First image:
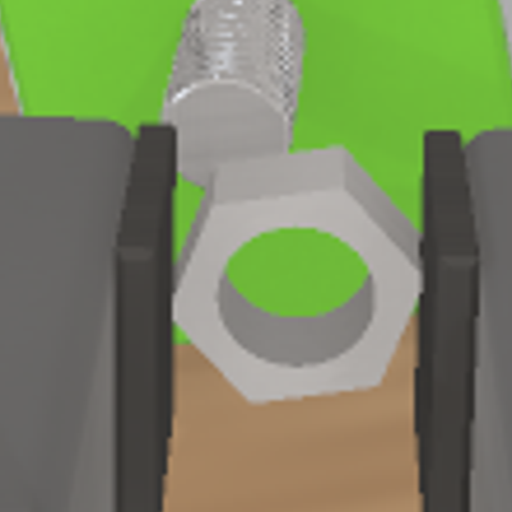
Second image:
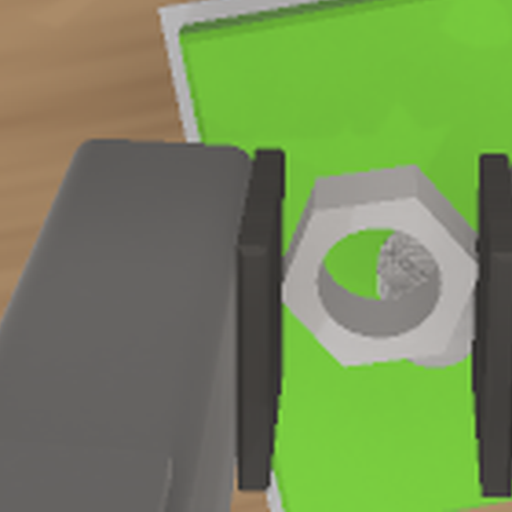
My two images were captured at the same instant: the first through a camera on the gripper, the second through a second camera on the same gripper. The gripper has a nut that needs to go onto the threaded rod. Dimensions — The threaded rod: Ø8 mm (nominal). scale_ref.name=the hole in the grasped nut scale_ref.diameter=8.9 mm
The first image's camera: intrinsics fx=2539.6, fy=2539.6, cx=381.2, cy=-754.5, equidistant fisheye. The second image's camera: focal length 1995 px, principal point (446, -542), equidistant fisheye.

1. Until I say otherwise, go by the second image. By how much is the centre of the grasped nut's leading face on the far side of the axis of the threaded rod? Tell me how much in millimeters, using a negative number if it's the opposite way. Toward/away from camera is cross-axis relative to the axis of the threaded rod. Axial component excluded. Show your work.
The second image: leading end at (380, 246), threaded rod at (436, 323)
The first image: leading end at (297, 250), threaded rod at (224, 137)
Let g be the gap along the axis, d the offset away from the second image's camera, and s the offset to the right in the second image
s ≈ -3.2 mm
In the second image it looks -6.6 mm out along the axis: 0.35 g + 0.94 d + 0.03 s = -6.6
In the first image it looks 5.9 mm out along the axis: 0.46 g - 0.84 d + 0.29 s = 5.9
Solving: g = 1.3 mm, d = -7.4 mm
Answer: -7.4
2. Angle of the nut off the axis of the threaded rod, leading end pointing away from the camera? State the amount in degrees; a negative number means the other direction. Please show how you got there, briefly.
If it were straight, the nut would be seen about 18° from end-on
It's seen about 24° from end-on
Its rear end leans 24 - 18 = 6° further from the camera, so its leading end points nearer to the camera
Answer: -6
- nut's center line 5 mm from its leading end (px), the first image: (296, 284)
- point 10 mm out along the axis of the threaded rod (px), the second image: (445, 369)
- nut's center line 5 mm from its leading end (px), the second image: (379, 273)
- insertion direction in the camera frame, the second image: [-0.07, 0.08, 0.99]
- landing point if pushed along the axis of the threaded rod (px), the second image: (379, 241)
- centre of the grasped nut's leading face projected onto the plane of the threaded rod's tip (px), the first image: (298, 239)
